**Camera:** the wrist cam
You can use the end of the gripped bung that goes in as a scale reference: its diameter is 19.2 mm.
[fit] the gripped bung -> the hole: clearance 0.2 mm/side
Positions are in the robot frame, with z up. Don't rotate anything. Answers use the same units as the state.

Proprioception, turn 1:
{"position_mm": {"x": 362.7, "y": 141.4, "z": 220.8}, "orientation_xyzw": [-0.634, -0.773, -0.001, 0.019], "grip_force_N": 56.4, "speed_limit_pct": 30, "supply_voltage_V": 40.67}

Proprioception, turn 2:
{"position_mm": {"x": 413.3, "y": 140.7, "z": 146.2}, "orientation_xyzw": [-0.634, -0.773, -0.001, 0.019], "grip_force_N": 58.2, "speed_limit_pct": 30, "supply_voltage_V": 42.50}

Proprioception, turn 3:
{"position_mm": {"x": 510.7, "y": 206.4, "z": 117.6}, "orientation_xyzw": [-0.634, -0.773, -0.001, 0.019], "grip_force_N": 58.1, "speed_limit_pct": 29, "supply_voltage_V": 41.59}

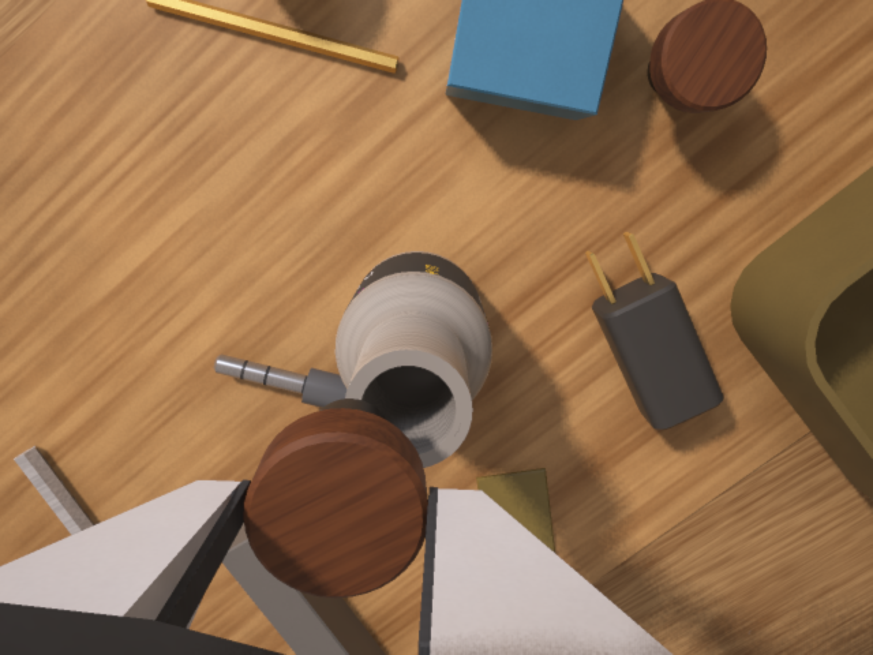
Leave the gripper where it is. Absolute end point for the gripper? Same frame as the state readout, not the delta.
{"x": 510.7, "y": 206.4, "z": 117.6}

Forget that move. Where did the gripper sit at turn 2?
{"x": 413.3, "y": 140.7, "z": 146.2}
